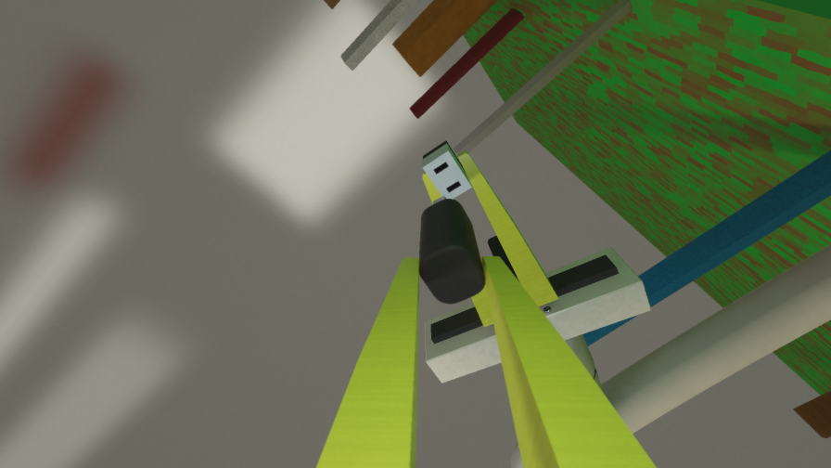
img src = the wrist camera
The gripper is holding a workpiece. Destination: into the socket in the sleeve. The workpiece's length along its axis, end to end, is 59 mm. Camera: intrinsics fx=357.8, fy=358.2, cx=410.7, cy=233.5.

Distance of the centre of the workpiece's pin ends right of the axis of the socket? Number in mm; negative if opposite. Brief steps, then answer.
Tip at [445, 209], socket at [447, 177]
Gap along the axis ≈ 23.2 mm
Pushed straight in, it lands at [443, 192]
Its miss has a component of 5.9 px left
Scale that way ≈ 1.85 px/mm
Offset = 5.9 / 1.85 = 3.2 mm
Final answer: -3.2
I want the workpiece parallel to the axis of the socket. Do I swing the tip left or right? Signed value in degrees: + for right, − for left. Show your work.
Tip at [445, 209]
50 mm back along its center line: [451, 263]
If it were straight, that would be at [452, 263]
The difference has a component of 0.9 px left
At about 2.72 px/mm, that's 0.9 / 2.72 = 0.3 mm
Its rear end leans asin(0.3 / 50) = 0° that way
Final answer: 0
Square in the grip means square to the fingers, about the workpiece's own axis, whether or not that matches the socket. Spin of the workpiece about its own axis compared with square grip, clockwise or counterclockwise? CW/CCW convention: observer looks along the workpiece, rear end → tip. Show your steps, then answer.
Across its tip, its midline runs from [439, 212] to [451, 206]
Square in the fingers, that would run from [439, 209] to [452, 209]
So it's rolled about 29° counterclockwise
Final answer: counterclockwise
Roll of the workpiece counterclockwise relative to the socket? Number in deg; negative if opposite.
-4
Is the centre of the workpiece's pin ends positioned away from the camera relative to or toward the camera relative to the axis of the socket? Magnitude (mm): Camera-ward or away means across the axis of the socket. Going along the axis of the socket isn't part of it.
away, 8.2 mm
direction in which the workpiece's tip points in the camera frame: [0.05, -0.46, 0.89]
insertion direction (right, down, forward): [0.04, -0.46, 0.89]
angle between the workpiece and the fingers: 1 degree
